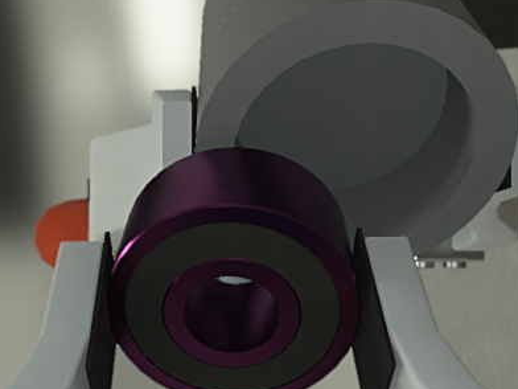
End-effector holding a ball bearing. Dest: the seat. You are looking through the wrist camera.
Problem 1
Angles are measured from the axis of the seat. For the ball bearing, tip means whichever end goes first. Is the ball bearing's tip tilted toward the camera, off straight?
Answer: No.
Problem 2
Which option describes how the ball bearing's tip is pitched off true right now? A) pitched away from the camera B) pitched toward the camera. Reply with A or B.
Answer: A
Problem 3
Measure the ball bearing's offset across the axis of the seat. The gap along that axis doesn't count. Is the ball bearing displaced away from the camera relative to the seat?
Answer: Yes
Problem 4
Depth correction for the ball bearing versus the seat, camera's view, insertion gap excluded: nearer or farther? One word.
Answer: nearer
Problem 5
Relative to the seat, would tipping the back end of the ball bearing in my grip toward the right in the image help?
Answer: Yes
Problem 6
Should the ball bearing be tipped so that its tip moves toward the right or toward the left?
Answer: Its tip should move toward the left.
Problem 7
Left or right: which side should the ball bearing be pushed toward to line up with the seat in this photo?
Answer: right
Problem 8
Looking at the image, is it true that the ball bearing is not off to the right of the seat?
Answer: Yes
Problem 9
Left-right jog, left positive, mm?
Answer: -18.5 mm
